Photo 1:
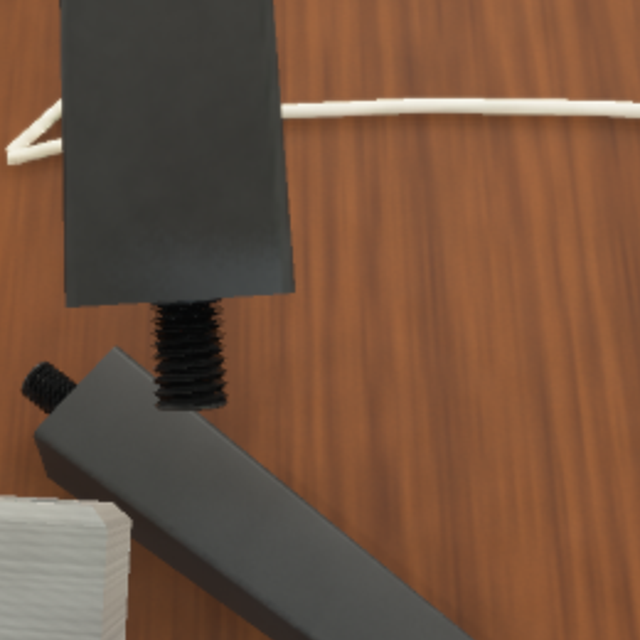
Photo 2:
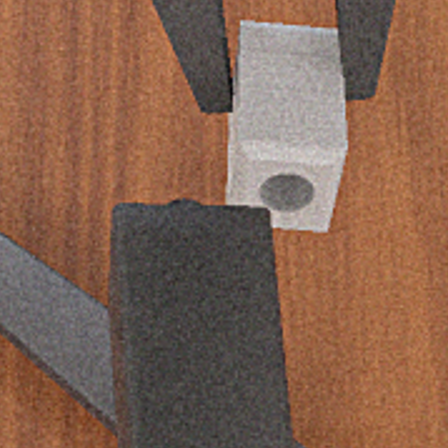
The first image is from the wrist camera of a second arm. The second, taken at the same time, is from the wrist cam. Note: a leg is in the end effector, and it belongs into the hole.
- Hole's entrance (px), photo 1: (42, 500)
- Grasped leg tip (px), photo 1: (191, 406)
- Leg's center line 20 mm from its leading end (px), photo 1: (182, 214)
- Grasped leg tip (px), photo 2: (183, 218)
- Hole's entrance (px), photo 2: (286, 193)
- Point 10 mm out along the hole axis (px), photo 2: (287, 239)
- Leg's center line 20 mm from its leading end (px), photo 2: (190, 305)
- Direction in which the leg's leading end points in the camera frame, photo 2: [-0.09, -0.65, 0.76]
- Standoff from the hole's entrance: 11.1 mm
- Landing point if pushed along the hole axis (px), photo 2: (186, 166)
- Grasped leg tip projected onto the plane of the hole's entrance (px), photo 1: (185, 510)

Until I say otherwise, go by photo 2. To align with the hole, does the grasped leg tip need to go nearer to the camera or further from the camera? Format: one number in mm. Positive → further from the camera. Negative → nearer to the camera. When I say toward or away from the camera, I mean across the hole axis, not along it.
5.6

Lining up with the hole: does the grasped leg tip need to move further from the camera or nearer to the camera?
Further

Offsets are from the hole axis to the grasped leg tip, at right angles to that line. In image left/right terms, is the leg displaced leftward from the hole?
Yes

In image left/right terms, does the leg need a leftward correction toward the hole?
No

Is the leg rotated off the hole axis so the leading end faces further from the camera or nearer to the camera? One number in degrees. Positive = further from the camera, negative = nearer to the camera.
10

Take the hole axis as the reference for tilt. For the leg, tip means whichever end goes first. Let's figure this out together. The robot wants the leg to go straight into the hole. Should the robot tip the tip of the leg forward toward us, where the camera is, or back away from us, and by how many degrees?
Forward toward us, 10 degrees.
